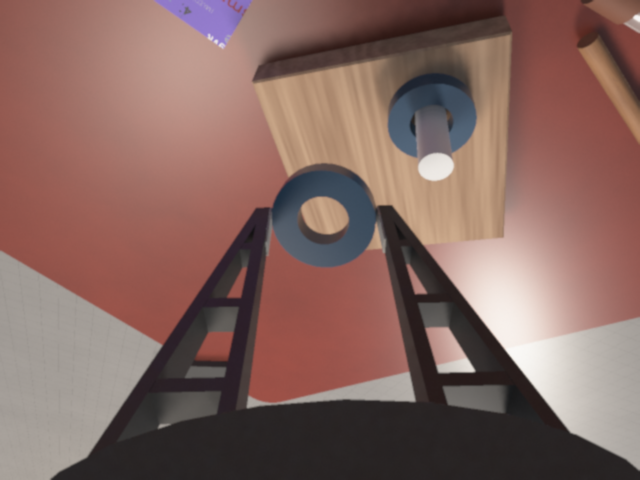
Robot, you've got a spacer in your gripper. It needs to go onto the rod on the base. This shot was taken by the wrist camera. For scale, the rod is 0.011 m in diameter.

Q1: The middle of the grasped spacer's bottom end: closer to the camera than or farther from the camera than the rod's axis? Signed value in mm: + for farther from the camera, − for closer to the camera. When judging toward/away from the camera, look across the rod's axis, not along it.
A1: 3.7
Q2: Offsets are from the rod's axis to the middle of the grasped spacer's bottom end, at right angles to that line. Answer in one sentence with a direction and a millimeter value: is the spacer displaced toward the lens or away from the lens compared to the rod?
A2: It is displaced 3.7 mm away from the lens.
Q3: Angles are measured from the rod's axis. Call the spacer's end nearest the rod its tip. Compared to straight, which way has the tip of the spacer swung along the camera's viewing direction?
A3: Away from the camera
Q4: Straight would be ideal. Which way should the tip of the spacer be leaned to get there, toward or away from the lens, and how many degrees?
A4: Toward the lens, 22°
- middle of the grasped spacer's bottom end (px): [325, 211]
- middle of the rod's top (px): [435, 167]
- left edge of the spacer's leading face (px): [276, 210]
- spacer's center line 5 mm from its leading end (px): [323, 217]
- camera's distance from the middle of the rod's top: 15.4 cm
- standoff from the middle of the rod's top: 17.7 mm
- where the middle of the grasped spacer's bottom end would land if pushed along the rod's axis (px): [331, 175]
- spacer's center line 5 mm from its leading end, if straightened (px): [324, 222]
